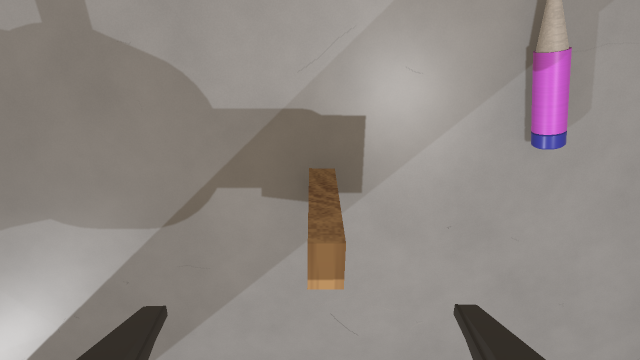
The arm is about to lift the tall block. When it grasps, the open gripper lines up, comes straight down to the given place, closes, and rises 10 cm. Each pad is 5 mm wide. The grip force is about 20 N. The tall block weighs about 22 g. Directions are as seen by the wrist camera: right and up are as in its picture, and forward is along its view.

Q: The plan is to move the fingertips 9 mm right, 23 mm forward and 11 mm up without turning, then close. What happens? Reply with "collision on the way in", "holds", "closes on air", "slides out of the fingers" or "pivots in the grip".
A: closes on air

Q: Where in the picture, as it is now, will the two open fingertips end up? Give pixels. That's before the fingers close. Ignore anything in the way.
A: [208, 267] and [455, 266]

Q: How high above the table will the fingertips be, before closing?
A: 97 mm

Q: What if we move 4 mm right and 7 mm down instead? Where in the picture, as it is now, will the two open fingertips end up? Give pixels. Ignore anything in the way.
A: [179, 328] and [465, 326]

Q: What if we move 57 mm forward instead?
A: [209, 273] and [417, 273]

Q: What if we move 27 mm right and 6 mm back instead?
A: [237, 314] and [534, 312]
